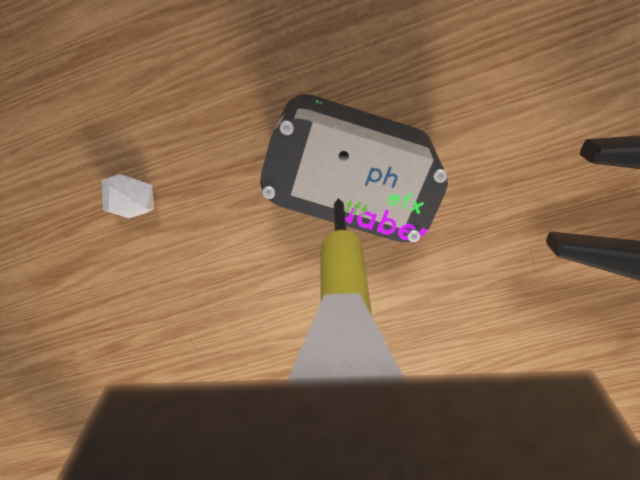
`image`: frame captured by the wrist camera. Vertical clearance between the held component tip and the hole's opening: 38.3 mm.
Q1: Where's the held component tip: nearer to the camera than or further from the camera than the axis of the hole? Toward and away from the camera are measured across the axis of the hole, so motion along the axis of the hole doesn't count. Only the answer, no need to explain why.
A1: further

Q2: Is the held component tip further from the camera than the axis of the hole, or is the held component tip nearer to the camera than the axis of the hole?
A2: further

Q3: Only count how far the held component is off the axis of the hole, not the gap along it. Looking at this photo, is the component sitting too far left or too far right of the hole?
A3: It's sitting too far left.

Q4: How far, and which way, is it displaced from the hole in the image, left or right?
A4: 1.2 mm left

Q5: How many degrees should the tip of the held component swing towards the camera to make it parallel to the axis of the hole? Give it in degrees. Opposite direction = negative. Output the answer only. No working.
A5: 0

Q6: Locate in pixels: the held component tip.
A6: [338, 198]

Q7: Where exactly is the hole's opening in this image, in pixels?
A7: [343, 155]

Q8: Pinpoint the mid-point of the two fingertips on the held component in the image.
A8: [343, 335]

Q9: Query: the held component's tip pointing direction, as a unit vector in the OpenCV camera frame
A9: [0.01, -0.46, 0.89]

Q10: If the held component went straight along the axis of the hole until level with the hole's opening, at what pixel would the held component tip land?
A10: [340, 163]

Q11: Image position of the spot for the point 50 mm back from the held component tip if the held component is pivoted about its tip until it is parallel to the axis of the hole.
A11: [334, 268]

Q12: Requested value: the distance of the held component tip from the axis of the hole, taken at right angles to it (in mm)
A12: 3.7 mm
